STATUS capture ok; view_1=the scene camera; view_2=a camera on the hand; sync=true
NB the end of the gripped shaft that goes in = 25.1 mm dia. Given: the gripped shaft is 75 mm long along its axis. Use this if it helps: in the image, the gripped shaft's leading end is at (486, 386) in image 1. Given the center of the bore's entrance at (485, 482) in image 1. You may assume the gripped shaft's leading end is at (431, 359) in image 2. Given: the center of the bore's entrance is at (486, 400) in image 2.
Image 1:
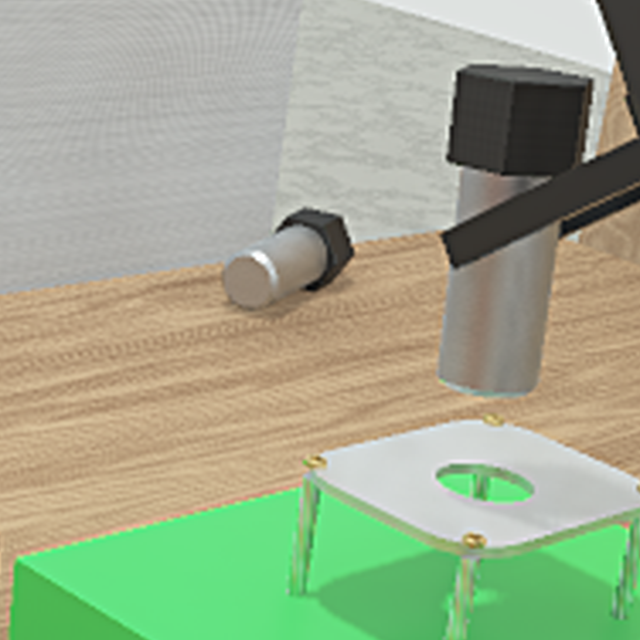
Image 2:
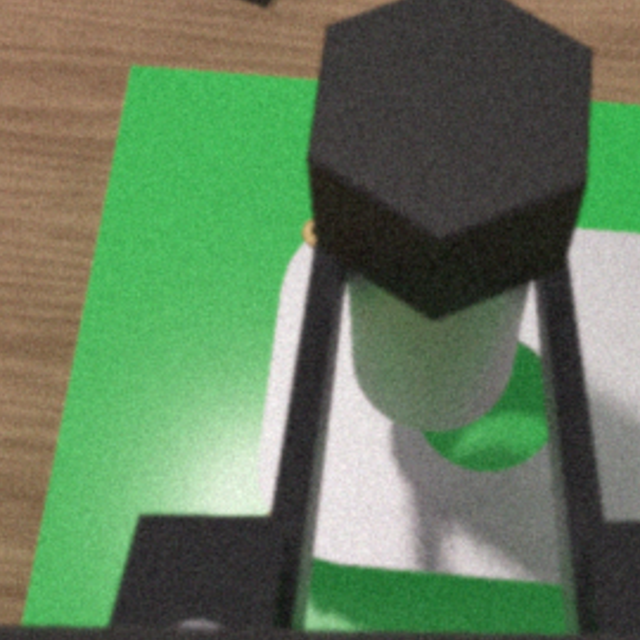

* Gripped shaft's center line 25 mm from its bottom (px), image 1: (499, 286)
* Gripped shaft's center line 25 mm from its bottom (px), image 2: (437, 293)
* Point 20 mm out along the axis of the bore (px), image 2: (490, 368)
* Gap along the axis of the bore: 28 mm
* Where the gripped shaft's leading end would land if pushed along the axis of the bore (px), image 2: (431, 406)
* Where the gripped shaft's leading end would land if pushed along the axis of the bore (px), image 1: (466, 491)
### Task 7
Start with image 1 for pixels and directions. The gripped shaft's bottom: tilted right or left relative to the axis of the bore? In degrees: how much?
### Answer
3° right
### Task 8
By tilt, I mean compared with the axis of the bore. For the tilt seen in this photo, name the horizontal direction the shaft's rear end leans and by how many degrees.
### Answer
Left, 3°
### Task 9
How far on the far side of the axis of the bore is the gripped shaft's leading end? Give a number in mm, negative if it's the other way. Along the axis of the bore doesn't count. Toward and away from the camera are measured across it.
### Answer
-9
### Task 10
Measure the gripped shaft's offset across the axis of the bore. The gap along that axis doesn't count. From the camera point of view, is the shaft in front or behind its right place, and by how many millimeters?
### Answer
In front, 9 mm
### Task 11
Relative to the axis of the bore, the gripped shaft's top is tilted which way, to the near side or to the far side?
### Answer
Far side
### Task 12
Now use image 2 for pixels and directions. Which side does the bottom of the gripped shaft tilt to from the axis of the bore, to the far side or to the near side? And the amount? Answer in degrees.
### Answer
5° to the near side
